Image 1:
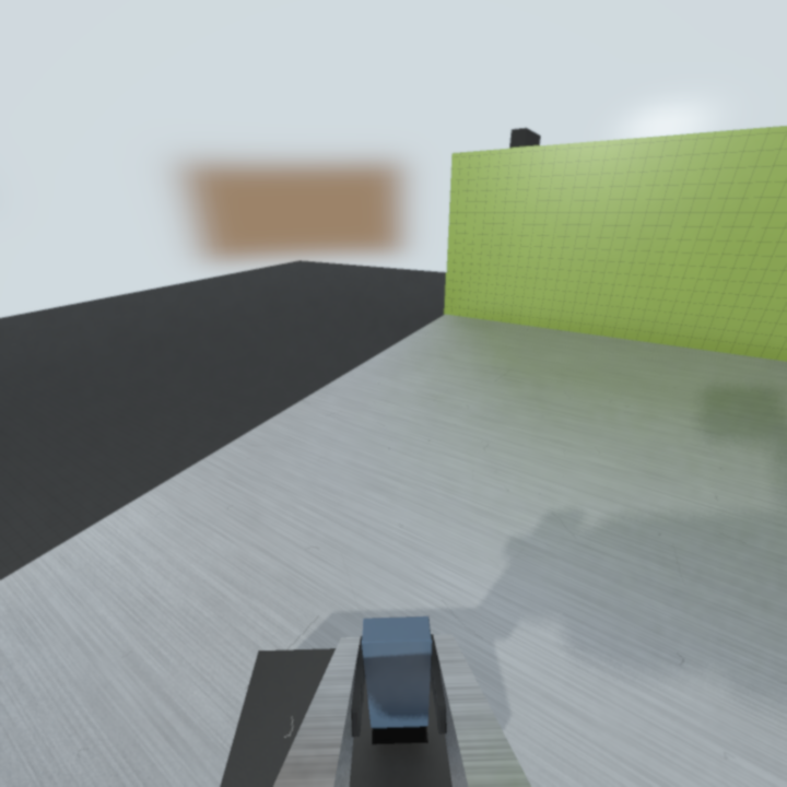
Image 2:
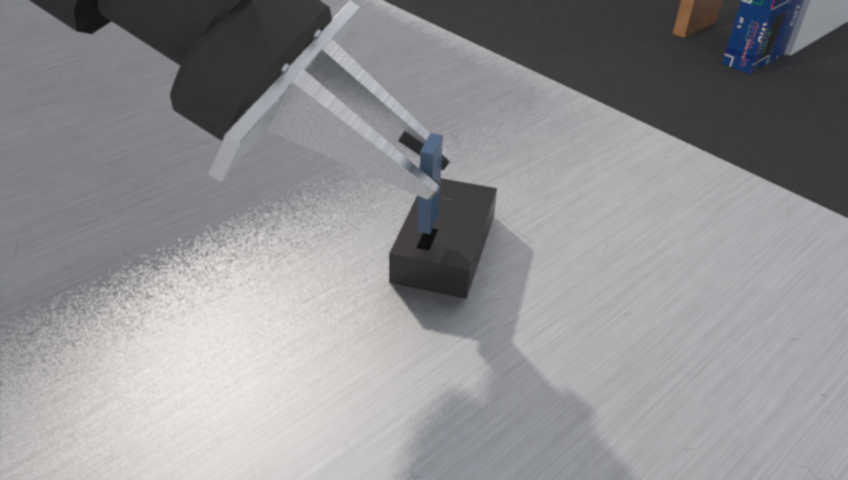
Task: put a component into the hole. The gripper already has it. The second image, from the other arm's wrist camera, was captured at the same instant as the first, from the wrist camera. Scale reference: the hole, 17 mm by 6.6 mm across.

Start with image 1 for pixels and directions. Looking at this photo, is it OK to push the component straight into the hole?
Yes. It's lined up and straight, so slide it straight in.
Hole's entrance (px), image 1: (399, 729)
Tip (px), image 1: (399, 714)
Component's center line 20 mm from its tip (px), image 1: (398, 678)
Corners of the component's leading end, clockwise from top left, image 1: (371, 703), (425, 701), (427, 726), (371, 728)
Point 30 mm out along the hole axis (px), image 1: (398, 678)
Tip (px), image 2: (428, 222)
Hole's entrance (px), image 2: (427, 238)
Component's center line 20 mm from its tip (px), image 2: (429, 187)
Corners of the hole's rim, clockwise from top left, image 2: (425, 226), (438, 229), (429, 251), (415, 248)
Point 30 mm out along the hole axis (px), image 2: (429, 186)
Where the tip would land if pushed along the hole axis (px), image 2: (427, 238)
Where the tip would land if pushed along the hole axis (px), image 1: (399, 729)
